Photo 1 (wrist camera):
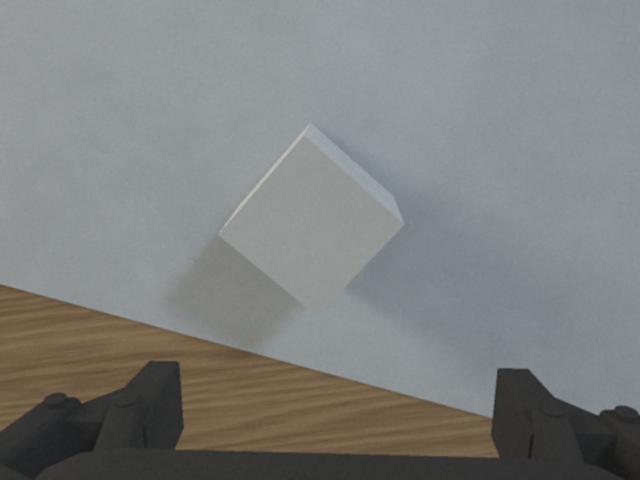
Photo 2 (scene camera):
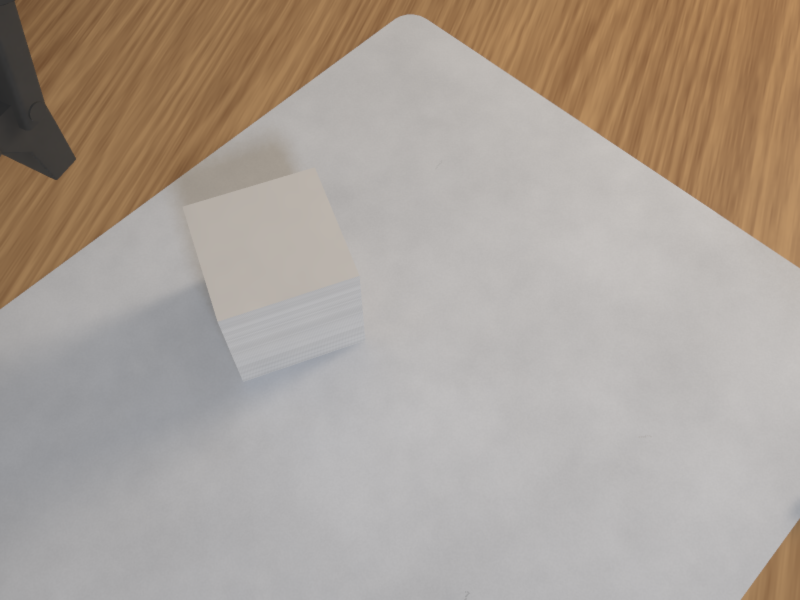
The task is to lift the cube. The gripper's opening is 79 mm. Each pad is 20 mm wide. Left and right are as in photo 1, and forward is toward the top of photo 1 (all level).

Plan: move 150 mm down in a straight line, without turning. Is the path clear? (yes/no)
no
